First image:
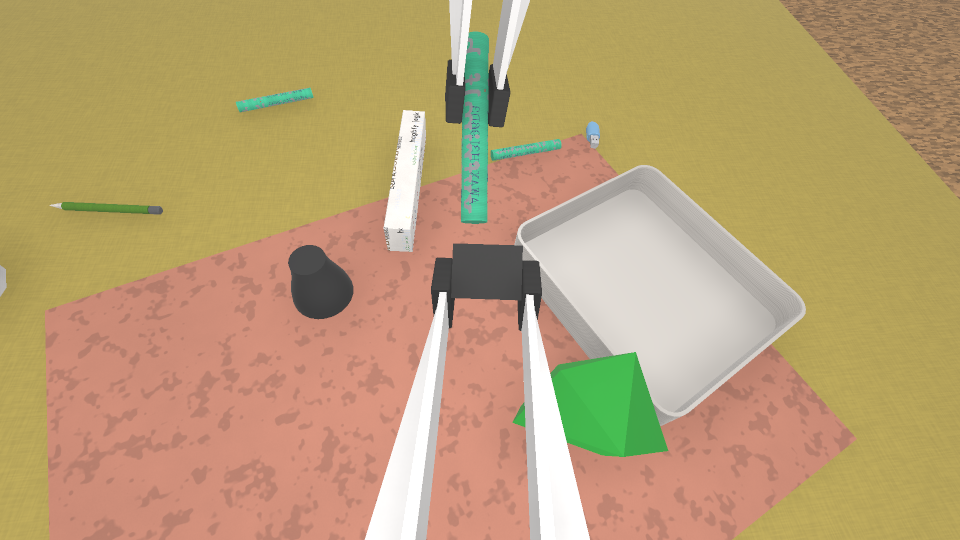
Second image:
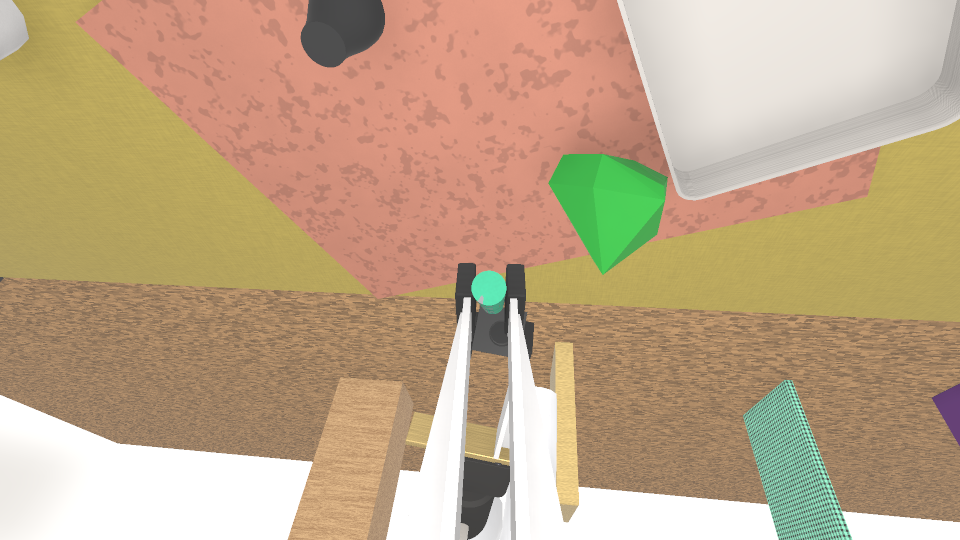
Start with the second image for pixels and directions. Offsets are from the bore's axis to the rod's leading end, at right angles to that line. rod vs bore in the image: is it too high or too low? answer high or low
high

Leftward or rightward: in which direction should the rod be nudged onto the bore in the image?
Rightward
